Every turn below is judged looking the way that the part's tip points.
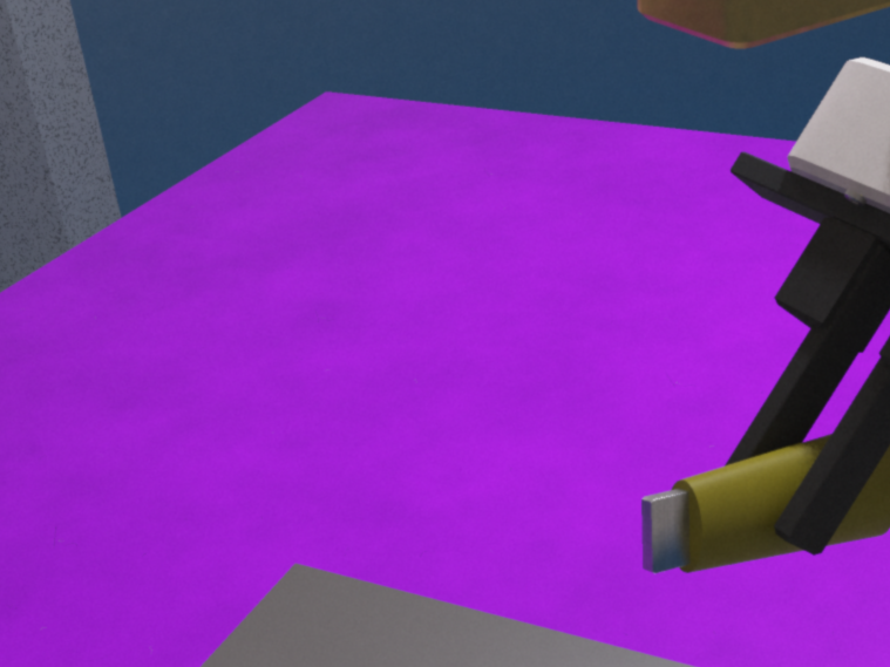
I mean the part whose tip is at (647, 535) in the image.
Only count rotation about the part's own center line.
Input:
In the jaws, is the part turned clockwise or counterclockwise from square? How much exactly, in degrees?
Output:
clockwise, 16°
